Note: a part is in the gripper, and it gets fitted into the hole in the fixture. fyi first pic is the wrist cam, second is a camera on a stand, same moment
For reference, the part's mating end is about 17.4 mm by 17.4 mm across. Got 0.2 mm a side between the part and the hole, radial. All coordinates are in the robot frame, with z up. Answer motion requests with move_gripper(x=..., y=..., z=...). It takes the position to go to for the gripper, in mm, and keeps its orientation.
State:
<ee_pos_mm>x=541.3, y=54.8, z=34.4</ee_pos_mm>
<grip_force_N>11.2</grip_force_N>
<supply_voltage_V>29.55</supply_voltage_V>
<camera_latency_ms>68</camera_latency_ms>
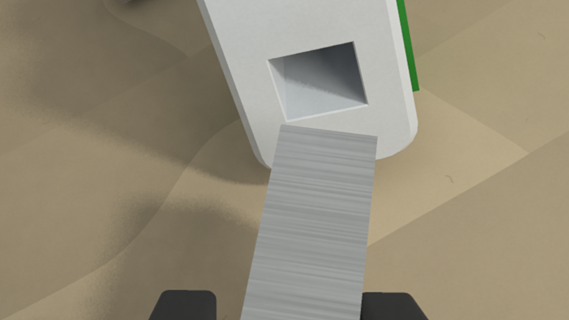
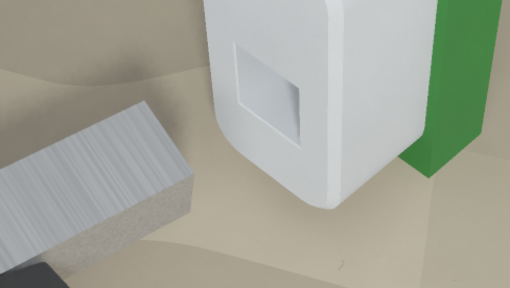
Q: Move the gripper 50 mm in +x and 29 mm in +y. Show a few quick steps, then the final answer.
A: Now at x=541.3, y=54.8, z=34.4
Move by x=50.0, y=29.0, z=0.0
x: 541.3 + 50.0 = 591.3
y: 54.8 + 29.0 = 83.8
z: 34.4 + 0.0 = 34.4
Answer: move_gripper(x=591.3, y=83.8, z=34.4)
